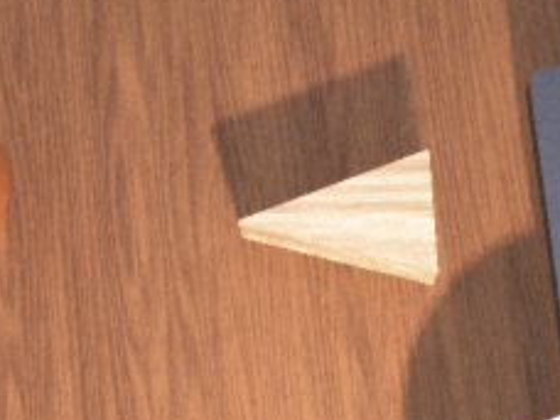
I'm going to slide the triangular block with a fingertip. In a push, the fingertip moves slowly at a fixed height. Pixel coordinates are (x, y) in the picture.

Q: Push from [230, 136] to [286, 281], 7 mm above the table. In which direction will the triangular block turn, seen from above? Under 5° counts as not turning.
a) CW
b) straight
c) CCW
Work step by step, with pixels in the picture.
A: In the picture, it goes mostly down.
The center of mass is at [367, 222]. Projected to the push's height, it's at [366, 226].
The push's line passes left of the center of mass.
Pushing down, left of the center of mass, turns it counterclockwise.
Answer: c
